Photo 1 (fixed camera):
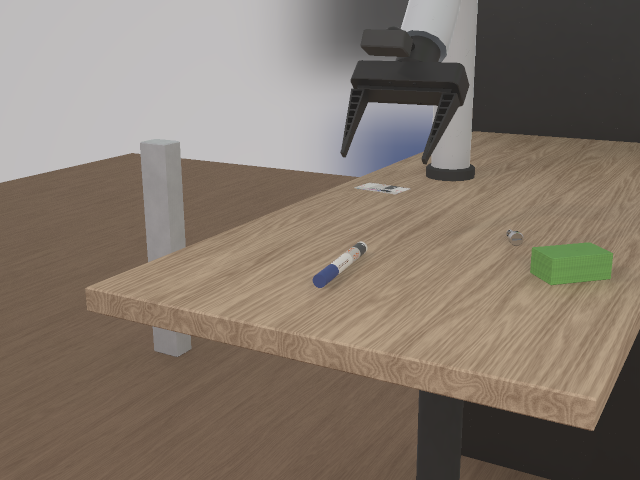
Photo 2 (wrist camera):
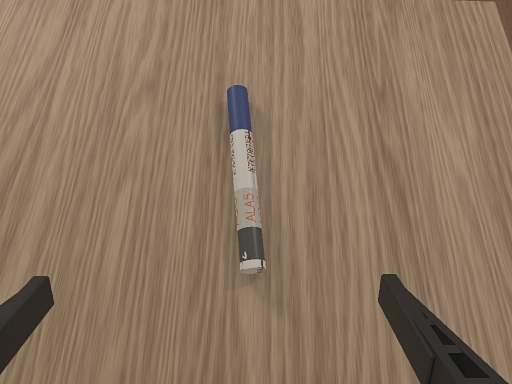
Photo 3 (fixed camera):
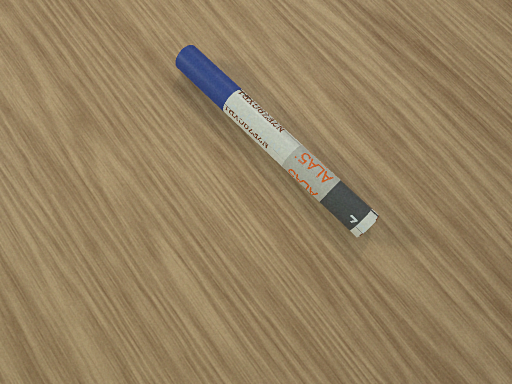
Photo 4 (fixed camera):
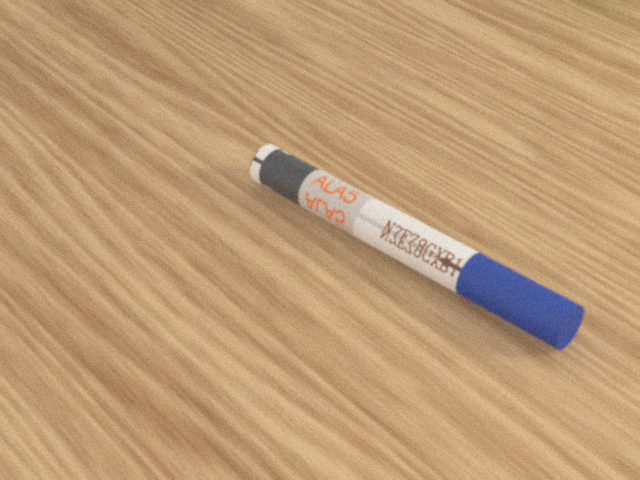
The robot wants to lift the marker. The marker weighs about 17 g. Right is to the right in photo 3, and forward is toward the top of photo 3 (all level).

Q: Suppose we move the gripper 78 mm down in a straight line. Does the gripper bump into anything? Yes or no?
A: No
